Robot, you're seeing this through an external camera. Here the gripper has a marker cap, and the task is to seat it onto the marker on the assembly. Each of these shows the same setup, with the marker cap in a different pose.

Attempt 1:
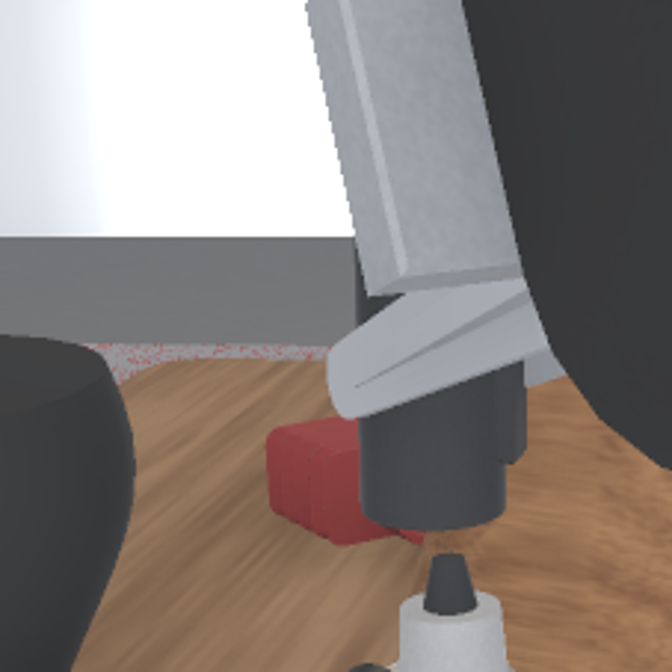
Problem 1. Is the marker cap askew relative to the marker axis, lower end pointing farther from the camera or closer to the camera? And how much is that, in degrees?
Farther, 1°
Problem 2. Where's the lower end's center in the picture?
(433,509)
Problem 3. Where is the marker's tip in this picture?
(448,558)
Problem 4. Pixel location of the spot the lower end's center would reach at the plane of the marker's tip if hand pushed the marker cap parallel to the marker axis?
(435,556)
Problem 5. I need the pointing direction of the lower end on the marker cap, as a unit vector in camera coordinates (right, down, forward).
[0.02, 0.96, 0.28]

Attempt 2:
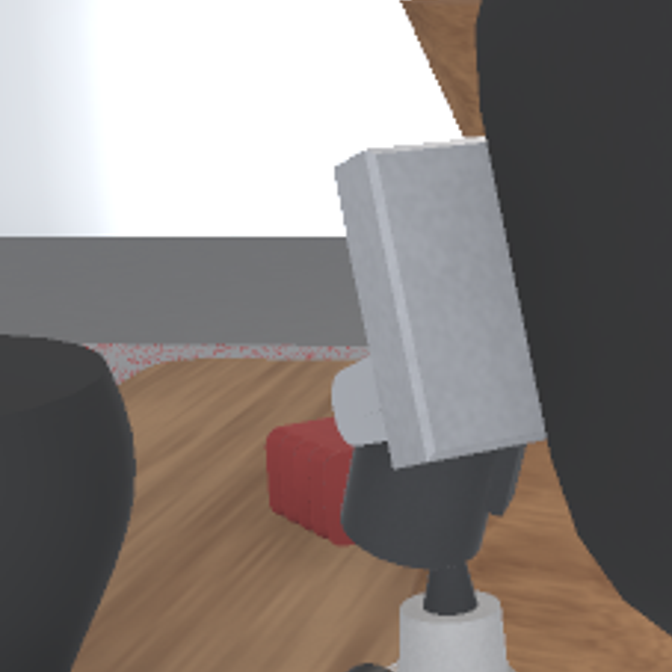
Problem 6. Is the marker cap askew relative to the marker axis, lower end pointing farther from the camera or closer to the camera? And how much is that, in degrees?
Farther, 14°
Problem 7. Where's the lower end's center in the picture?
(410,530)
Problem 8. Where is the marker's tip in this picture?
(448,558)
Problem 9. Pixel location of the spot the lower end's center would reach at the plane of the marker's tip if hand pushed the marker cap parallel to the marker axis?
(411,553)
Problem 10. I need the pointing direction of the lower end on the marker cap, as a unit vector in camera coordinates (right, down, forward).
[-0.19, 0.85, 0.49]

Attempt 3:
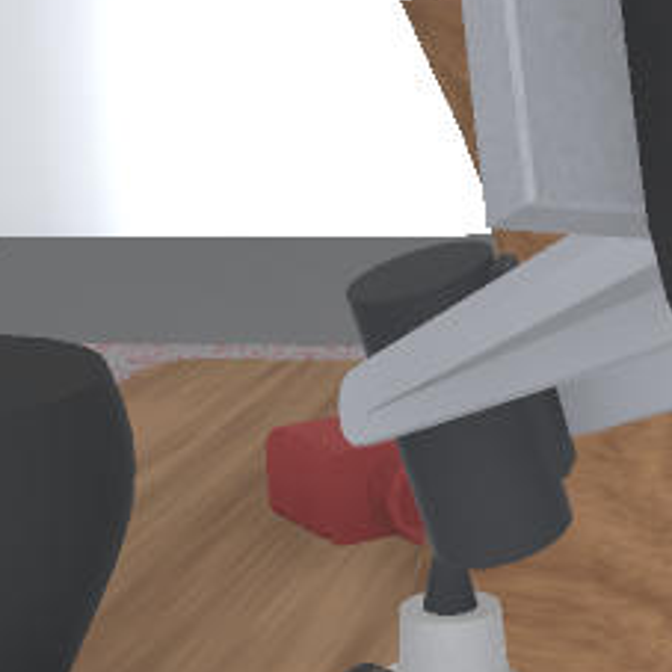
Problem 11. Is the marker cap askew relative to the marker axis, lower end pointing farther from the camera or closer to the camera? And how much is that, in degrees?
Farther, 7°
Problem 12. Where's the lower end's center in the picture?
(503,534)
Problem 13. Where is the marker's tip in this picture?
(448,558)
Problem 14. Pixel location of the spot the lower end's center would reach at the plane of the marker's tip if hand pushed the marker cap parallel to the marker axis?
(504,554)
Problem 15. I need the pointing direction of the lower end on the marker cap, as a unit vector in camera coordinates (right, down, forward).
[0.30, 0.88, 0.36]

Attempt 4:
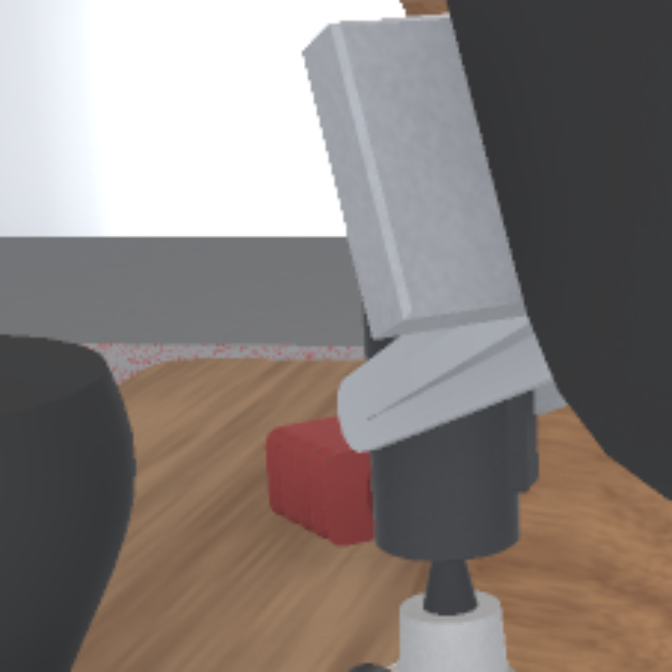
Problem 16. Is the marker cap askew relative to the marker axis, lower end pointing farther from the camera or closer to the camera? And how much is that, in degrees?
0°
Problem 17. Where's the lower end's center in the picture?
(447,539)
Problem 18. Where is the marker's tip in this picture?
(448,558)
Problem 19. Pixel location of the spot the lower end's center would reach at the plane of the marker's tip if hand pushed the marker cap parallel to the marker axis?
(448,558)
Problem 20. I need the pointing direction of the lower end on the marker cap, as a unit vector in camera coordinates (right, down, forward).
[0.05, 0.96, 0.27]

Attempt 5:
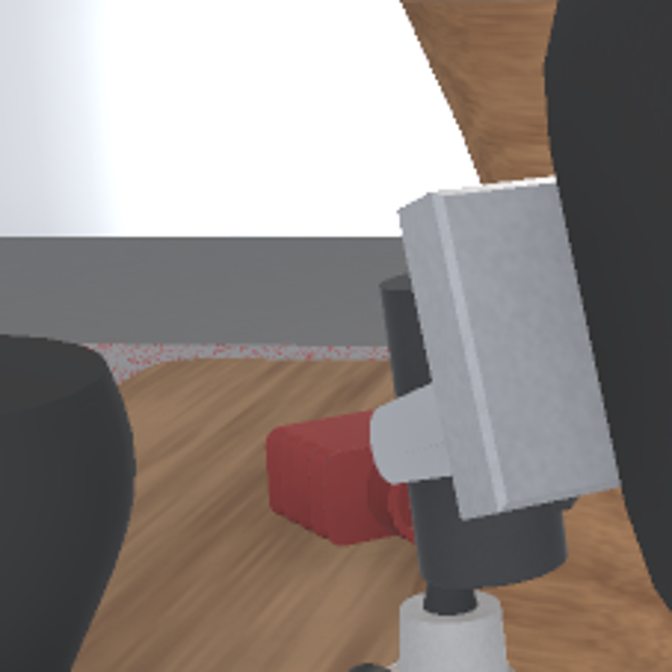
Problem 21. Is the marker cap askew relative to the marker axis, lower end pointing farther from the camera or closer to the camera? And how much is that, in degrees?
Closer, 2°
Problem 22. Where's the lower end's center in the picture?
(493,565)
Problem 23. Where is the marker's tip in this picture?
(448,558)
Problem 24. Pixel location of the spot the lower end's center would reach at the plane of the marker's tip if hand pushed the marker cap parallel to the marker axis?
(494,572)
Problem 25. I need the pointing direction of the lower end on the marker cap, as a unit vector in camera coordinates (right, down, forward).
[0.13, 0.96, 0.24]

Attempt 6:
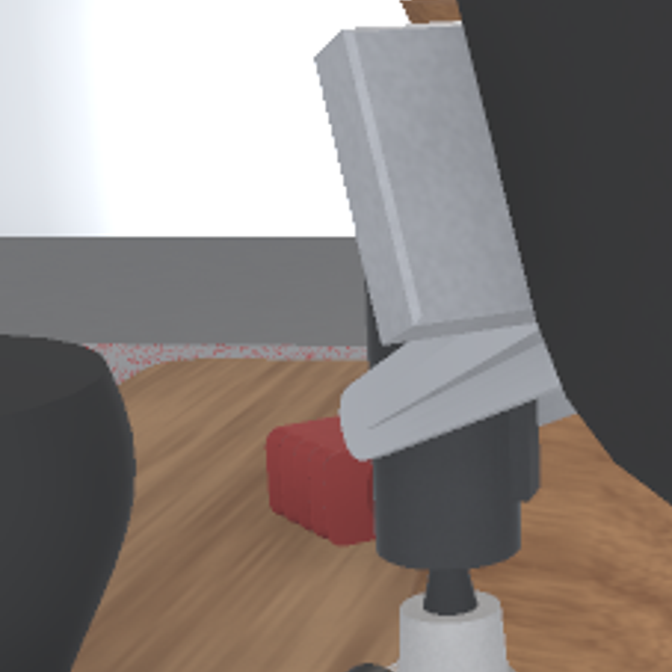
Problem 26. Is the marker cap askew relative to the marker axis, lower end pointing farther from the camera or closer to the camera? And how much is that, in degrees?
0°
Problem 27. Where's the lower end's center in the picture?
(448,548)
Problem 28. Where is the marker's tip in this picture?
(448,558)
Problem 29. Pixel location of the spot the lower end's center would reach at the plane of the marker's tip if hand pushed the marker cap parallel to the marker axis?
(448,558)
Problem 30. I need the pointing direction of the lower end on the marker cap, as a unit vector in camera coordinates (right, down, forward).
[0.04, 0.96, 0.27]

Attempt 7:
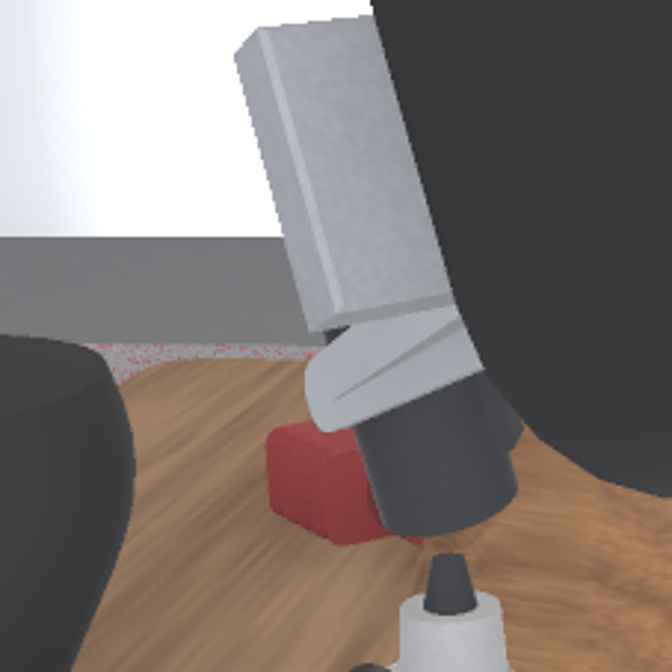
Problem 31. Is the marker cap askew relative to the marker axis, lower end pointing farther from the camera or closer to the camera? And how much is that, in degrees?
Farther, 8°
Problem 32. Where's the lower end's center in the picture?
(450,503)
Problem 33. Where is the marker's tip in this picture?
(448,558)
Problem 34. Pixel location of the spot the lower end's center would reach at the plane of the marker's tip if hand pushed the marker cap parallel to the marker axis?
(452,540)
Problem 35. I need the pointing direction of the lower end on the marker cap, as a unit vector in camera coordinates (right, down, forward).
[0.27, 0.88, 0.39]

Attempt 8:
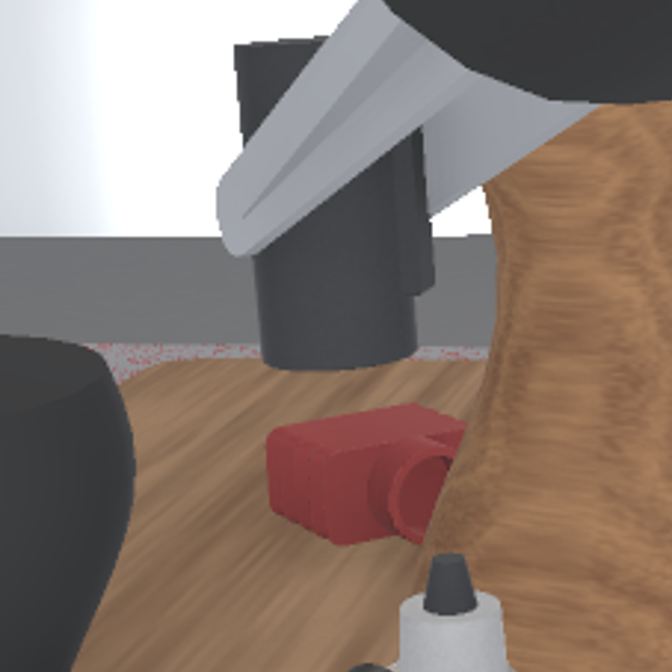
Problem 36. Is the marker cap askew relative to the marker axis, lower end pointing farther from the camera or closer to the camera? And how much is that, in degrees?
Closer, 1°
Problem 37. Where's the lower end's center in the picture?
(340,355)
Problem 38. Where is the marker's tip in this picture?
(448,558)
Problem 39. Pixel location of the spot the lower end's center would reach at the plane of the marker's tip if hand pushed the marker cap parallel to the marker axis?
(353,591)
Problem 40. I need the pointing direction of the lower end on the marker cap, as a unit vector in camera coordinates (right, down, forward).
[0.07, 0.96, 0.25]
